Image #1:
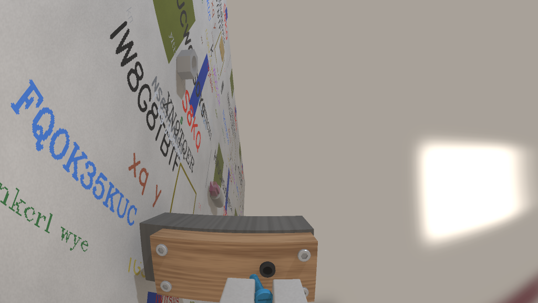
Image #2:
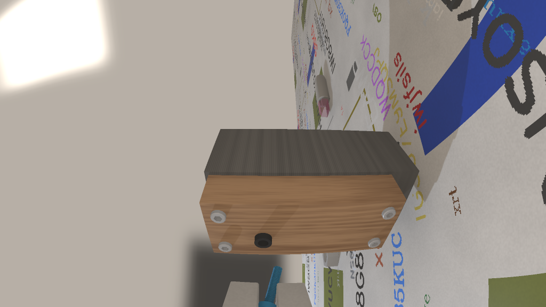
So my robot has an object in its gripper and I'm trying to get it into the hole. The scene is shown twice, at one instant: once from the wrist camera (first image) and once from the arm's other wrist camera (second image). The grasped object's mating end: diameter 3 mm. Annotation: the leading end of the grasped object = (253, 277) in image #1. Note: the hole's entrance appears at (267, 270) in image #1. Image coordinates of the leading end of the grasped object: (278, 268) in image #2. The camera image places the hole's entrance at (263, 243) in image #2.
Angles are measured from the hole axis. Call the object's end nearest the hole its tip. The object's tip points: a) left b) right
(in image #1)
a

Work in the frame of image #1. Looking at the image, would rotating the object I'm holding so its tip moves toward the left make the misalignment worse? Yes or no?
Yes

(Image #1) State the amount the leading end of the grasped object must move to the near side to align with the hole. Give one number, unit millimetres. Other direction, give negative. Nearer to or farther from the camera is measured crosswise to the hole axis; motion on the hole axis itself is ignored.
-1.4

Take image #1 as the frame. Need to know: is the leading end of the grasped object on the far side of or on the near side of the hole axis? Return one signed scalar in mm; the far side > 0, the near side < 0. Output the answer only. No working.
-1.4

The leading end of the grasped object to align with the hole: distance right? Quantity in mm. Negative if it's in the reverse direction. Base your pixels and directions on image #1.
5.1

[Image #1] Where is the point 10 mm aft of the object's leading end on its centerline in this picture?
(259, 290)

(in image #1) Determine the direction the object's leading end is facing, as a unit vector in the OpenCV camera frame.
[-0.26, 0.07, 0.96]

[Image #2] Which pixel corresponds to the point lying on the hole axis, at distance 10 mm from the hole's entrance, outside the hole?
(262, 267)

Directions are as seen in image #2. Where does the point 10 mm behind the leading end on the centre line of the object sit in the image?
(270, 294)

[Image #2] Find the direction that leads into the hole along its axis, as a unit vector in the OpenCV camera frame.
[-0.01, -0.55, 0.84]

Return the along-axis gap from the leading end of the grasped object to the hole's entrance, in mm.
9.2

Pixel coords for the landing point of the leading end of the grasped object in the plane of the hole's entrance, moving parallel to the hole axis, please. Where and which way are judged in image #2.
(277, 245)

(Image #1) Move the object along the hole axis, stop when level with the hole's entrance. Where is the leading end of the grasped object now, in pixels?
(254, 267)

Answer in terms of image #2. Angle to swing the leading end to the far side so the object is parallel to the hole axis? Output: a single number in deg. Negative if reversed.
-0.5

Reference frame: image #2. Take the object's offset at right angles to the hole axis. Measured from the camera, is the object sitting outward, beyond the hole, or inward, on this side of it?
Outward

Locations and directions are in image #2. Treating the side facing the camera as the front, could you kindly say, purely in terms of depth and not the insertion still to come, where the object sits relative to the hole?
Behind it
